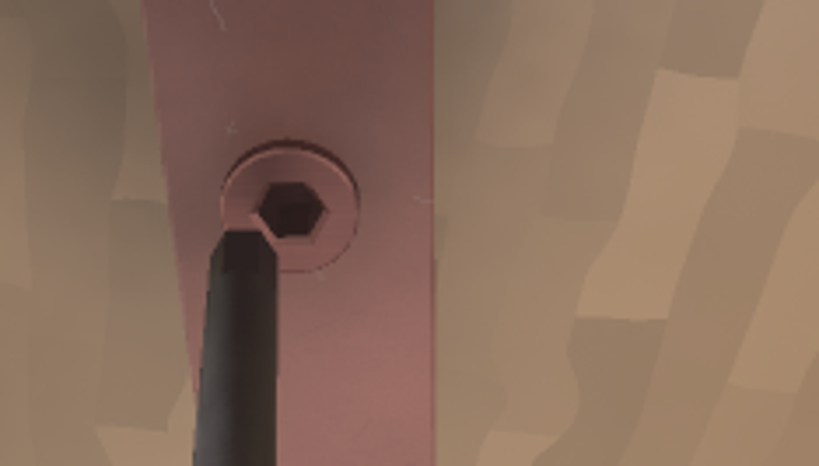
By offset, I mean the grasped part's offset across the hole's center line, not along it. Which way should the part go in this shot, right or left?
It should go right.

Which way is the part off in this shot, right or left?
It's off to the left.

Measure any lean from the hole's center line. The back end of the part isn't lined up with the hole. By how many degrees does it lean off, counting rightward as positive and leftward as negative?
+3°

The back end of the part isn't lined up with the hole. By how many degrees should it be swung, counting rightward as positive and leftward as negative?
-3°

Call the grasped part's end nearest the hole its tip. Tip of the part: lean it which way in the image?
Right

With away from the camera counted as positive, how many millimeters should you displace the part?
-1 mm

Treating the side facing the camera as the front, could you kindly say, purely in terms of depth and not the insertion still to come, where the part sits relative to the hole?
Behind it

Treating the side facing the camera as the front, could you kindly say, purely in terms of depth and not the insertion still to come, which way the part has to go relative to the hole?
Toward the front
